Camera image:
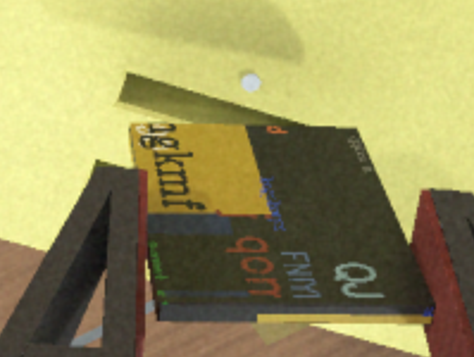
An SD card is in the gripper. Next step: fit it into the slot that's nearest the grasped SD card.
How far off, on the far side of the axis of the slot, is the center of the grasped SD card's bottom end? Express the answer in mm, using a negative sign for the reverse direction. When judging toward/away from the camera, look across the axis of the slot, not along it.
-2

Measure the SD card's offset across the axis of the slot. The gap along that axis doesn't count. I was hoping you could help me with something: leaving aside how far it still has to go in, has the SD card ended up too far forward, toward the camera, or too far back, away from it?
forward

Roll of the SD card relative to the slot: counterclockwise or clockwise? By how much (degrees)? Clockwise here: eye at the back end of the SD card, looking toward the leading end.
counterclockwise, 14°

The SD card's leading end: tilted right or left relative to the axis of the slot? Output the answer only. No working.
left

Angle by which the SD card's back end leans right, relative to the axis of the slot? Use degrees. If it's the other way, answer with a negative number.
6
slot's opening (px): (234,121)
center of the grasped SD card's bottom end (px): (242,132)
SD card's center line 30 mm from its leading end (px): (293,300)
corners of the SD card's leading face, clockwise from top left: (129,121), (356,126), (353,143), (128,139)
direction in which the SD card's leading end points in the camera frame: [-0.06, -0.49, 0.87]

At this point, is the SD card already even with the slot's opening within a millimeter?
no
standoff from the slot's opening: 6 mm
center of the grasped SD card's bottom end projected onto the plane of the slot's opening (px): (240,106)
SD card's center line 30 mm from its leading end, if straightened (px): (259,304)
